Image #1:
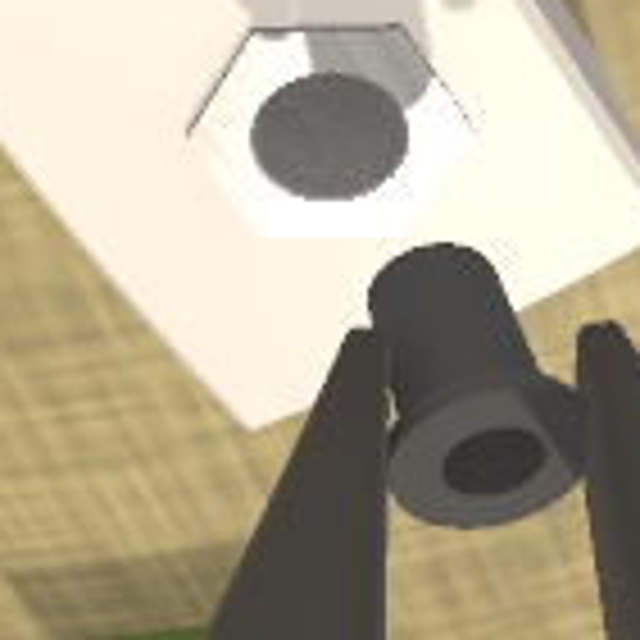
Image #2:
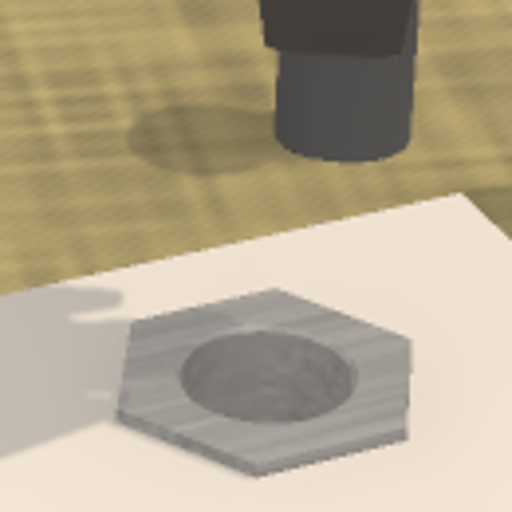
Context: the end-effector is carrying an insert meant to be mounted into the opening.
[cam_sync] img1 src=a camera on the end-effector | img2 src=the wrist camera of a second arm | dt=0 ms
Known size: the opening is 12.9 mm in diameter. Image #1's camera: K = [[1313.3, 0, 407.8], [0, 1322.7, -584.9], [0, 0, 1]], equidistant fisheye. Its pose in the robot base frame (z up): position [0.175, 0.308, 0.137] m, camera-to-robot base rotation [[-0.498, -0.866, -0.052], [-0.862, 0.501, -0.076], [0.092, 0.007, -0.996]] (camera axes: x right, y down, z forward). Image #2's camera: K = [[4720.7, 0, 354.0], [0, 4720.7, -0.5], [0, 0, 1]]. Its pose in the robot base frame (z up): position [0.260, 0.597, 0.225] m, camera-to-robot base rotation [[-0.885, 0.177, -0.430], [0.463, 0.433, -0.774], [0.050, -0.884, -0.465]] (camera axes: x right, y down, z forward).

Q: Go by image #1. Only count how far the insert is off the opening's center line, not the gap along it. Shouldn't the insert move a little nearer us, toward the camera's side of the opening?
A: Yes

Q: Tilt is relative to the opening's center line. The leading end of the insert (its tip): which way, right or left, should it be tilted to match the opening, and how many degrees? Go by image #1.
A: Right, 5°

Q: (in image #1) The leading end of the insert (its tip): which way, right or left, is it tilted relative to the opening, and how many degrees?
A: Left, 5°
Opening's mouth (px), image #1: [330, 139]
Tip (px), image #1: [433, 294]
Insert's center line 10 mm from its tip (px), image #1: [462, 376]
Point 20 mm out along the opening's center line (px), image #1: [341, 279]
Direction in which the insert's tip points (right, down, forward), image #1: [-0.18, -0.01, 0.98]
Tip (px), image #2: [342, 134]
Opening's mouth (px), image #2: [266, 373]
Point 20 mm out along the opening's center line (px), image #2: [278, 138]
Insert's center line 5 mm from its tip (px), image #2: [346, 71]
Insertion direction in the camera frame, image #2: [-0.05, 0.88, 0.47]
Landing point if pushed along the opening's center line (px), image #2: [331, 328]
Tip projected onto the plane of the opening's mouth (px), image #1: [412, 178]

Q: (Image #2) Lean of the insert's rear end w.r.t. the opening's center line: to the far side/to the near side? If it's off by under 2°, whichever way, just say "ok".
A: Far side

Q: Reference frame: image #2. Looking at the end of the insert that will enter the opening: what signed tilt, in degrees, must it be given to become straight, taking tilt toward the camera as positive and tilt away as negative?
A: -5°
